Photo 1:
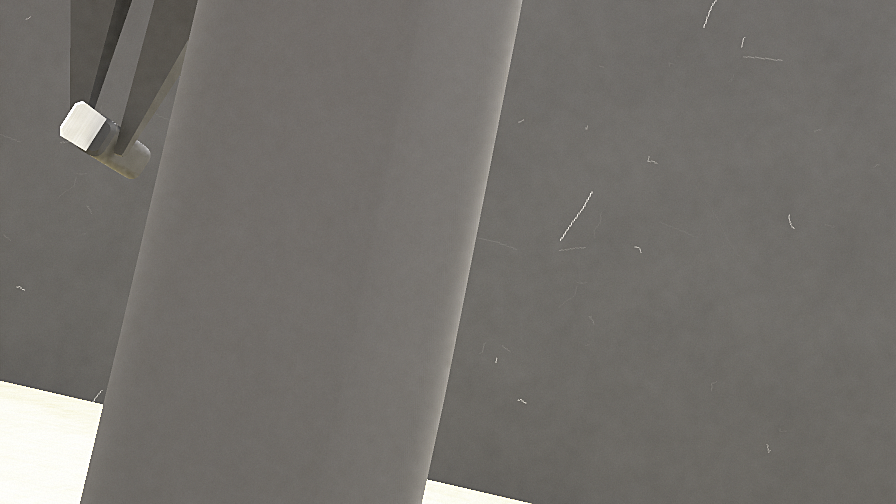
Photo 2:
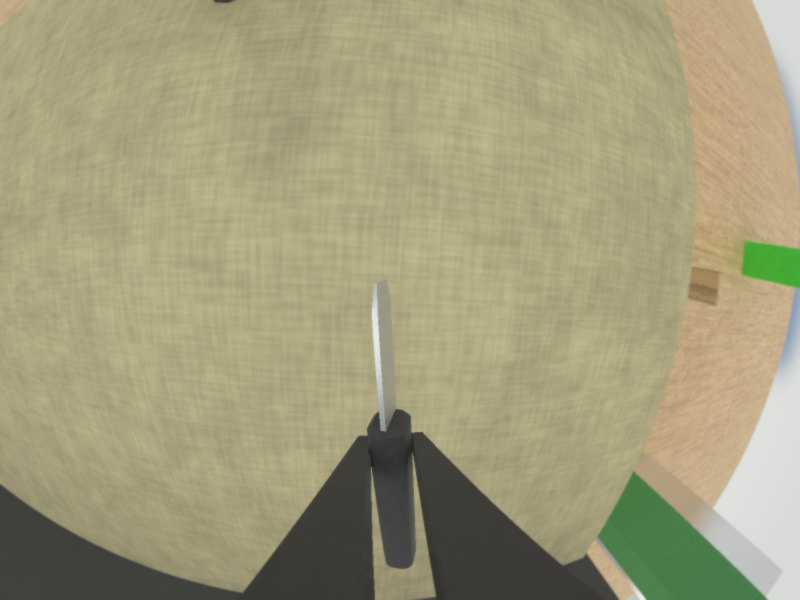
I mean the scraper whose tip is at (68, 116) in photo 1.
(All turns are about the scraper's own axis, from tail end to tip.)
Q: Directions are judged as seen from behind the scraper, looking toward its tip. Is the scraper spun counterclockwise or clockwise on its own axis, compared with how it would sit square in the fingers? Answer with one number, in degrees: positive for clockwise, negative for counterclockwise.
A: -16
